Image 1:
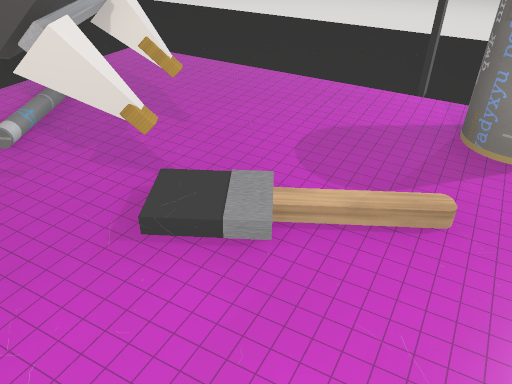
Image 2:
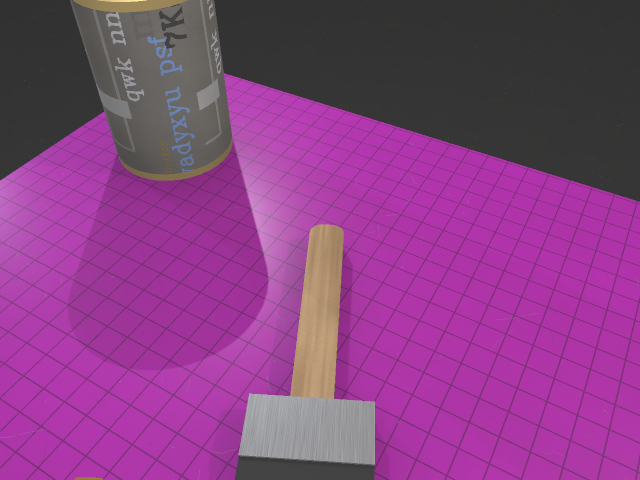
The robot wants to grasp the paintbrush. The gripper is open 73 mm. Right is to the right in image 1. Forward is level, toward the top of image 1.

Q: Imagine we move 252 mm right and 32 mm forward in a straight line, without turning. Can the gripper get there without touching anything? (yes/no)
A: no
